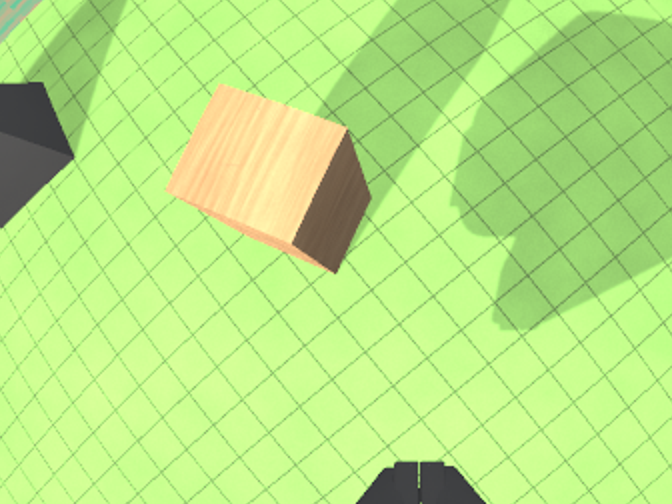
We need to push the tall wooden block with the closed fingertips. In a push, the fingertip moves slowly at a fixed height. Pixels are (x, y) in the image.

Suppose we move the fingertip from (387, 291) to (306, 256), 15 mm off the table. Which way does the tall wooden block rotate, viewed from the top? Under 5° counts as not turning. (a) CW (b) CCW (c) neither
a
